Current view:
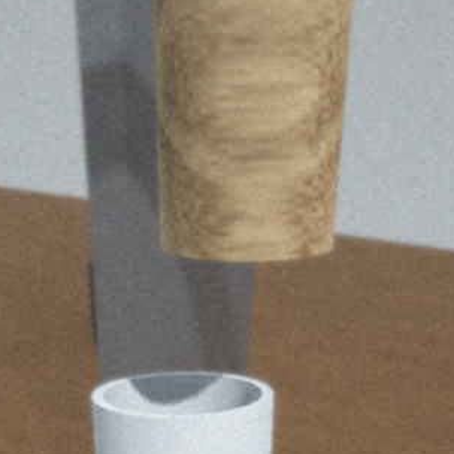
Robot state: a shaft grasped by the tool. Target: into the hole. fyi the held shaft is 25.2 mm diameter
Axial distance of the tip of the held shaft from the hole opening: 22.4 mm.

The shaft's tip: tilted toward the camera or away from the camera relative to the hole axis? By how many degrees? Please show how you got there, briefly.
If it were straight, the shaft would be seen about 86° from end-on
It's seen about 81° from end-on
Its tail end leans 86 - 81 = 5° toward the camera, so its tip points away from the camera
Final answer: Away, 5°
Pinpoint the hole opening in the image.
(182, 392)
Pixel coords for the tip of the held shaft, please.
(246, 246)
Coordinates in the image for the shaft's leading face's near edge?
(250, 261)
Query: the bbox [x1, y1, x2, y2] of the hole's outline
[102, 374, 262, 414]
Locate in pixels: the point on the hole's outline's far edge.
(185, 374)
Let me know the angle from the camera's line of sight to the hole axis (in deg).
76°
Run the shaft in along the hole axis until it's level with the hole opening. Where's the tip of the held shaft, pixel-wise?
(243, 396)
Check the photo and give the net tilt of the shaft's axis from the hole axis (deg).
5°
